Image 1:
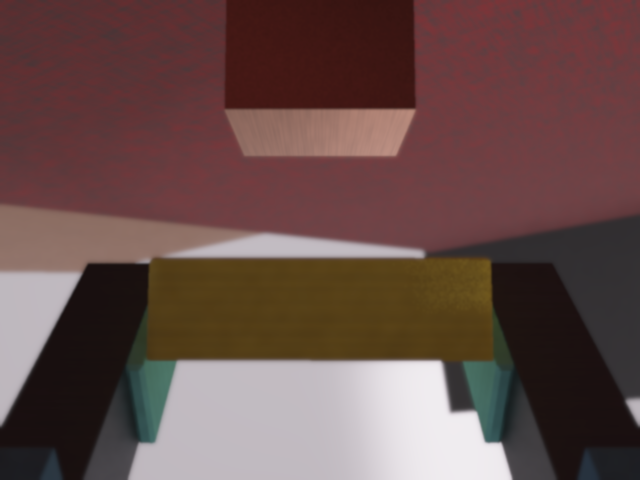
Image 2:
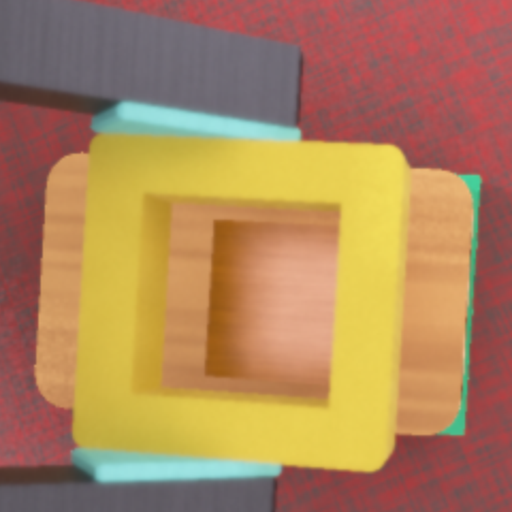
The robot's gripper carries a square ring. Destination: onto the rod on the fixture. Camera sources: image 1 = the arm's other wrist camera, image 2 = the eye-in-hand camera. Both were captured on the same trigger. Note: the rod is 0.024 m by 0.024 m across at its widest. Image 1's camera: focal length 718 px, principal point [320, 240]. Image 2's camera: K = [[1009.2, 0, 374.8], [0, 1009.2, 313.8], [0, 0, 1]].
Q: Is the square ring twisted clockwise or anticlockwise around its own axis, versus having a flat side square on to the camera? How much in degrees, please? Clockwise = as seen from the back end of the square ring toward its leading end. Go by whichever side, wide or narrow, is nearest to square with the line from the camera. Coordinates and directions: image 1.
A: 0°
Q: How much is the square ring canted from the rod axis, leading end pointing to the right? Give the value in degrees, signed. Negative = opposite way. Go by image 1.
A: 0
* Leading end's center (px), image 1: [320, 271]
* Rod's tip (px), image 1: [320, 135]
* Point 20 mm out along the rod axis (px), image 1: [320, 276]
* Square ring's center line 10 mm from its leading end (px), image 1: [319, 344]
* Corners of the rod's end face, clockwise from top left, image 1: [224, 109], [415, 109], [395, 156], [244, 156]
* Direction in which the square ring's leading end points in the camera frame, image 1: [0.00, -0.99, 0.13]
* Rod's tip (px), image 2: [286, 302]
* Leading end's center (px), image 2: [256, 300]
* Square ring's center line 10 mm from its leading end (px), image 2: [238, 299]
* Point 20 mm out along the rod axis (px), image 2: [255, 300]
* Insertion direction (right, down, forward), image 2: [0.11, 0.00, 0.99]
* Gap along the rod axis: 19.3 mm
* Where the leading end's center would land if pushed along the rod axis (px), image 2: [286, 302]
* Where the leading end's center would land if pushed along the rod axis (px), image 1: [320, 135]
